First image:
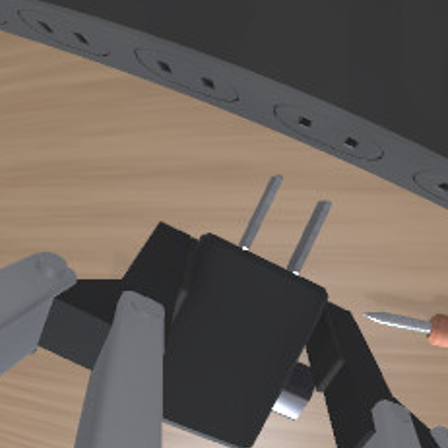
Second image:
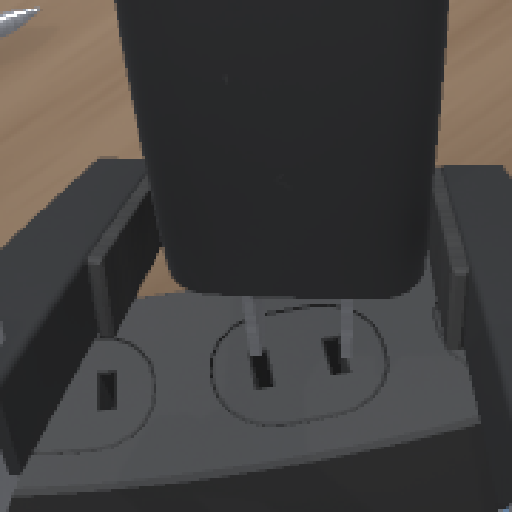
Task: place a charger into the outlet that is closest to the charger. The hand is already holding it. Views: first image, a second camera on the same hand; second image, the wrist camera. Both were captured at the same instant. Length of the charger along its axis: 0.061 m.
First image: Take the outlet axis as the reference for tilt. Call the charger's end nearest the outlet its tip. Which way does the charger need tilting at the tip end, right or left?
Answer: Left
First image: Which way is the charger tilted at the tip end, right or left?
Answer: Right
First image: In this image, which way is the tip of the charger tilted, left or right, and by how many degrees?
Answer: Right, 2.1 degrees
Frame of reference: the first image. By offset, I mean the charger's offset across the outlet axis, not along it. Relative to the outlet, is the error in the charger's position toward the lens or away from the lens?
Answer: Toward the lens
